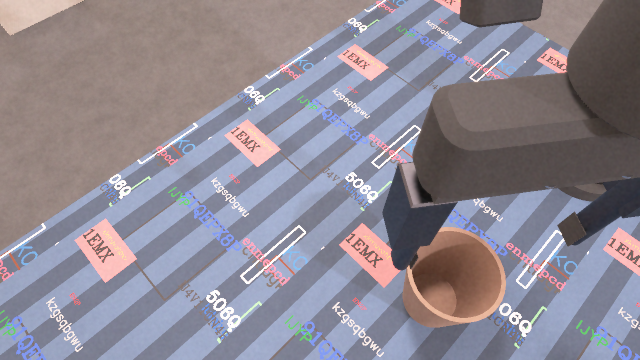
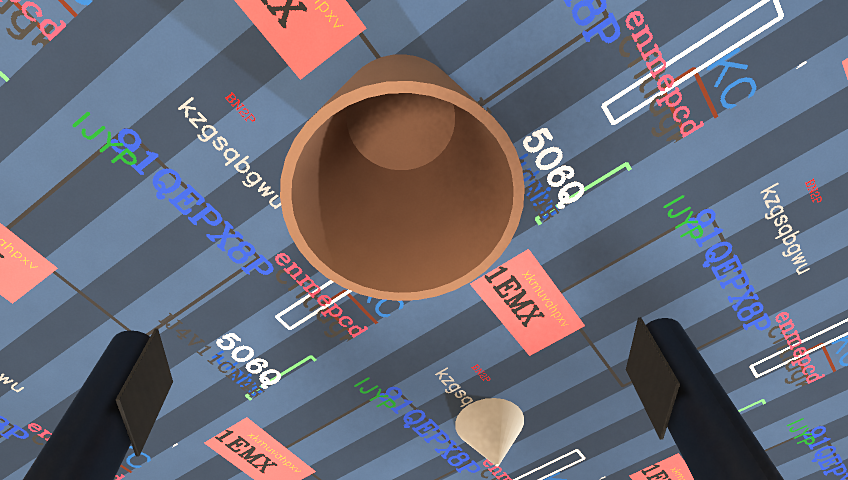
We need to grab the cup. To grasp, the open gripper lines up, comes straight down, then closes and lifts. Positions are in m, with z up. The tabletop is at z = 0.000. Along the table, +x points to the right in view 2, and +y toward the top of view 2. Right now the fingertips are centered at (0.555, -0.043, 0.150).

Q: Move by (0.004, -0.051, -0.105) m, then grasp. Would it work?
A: No

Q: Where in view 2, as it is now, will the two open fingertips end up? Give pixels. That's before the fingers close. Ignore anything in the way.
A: (286, 278) and (534, 273)

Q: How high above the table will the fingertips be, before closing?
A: 0.045 m

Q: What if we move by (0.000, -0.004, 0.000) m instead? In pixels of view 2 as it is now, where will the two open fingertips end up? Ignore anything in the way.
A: (169, 368) and (628, 356)

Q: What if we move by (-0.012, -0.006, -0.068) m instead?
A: (203, 229) and (523, 224)

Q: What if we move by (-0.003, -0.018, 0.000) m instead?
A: (169, 413) and (605, 401)

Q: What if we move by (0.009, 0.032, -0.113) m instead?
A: (277, 76) and (565, 74)

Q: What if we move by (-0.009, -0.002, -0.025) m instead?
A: (166, 299) and (565, 290)

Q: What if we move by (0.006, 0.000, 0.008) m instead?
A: (181, 381) and (671, 368)

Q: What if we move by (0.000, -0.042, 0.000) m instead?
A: (202, 478) and (603, 465)
